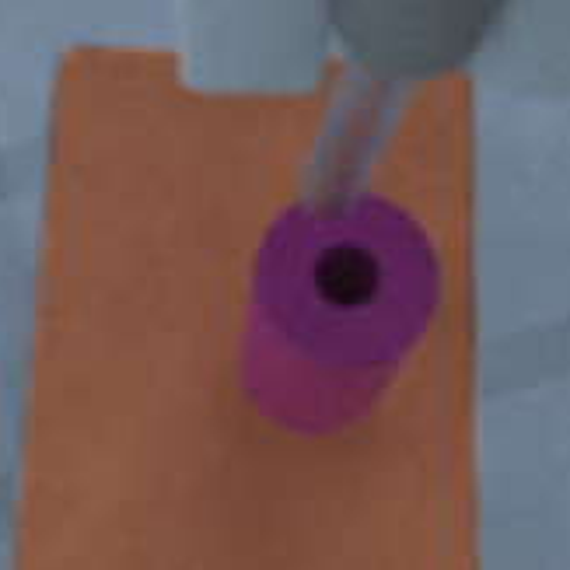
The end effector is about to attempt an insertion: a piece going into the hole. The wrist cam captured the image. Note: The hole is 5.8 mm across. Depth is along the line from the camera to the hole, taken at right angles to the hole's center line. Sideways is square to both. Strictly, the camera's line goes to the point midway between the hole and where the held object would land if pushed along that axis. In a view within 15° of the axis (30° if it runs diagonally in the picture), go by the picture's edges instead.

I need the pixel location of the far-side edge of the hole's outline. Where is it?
(357, 245)

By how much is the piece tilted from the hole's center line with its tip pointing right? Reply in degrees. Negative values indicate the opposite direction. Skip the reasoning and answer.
-2

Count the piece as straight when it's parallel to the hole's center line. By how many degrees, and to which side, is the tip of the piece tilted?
2° to the left

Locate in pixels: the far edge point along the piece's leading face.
(333, 172)

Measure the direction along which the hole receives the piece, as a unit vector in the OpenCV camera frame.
[0.01, 0.33, 0.94]

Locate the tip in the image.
(326, 193)

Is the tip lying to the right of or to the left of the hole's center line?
Left

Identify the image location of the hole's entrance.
(346, 275)

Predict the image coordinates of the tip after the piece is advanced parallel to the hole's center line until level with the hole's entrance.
(316, 227)

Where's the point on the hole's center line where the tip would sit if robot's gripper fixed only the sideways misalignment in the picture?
(359, 244)

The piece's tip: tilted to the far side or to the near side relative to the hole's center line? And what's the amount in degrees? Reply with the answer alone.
1° to the near side

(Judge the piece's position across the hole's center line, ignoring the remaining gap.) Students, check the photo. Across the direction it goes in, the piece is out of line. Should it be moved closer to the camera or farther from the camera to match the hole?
Closer

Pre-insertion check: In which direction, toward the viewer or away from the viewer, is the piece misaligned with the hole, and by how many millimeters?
Away from the viewer, 3 mm

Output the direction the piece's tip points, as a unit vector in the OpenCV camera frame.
[-0.03, 0.34, 0.94]

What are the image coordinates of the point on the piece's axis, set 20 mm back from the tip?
(366, 102)

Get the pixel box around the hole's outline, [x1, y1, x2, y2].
[313, 243, 380, 307]
